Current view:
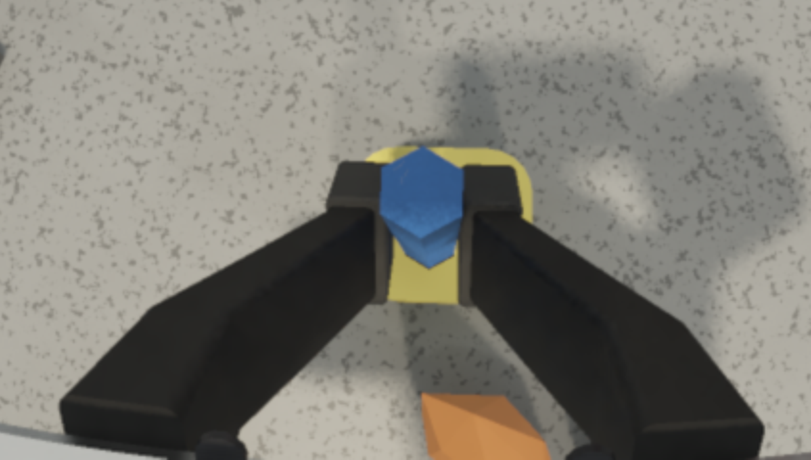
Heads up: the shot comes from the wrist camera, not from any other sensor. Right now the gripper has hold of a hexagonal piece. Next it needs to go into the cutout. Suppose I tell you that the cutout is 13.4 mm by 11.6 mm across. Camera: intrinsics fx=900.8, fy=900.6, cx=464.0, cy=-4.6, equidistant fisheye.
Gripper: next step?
It's lined up and straight, so guide it straight in.
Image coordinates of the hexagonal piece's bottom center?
(429, 240)
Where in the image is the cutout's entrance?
(429, 241)
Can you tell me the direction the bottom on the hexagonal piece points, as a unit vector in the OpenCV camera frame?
[-0.02, 0.34, 0.94]
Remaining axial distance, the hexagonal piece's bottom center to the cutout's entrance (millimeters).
Can't tell exactly from nearly end-on: probably 1 to 23 mm. A look from the side would settle it.
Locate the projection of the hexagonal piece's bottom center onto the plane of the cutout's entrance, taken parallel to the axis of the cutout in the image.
(429, 242)
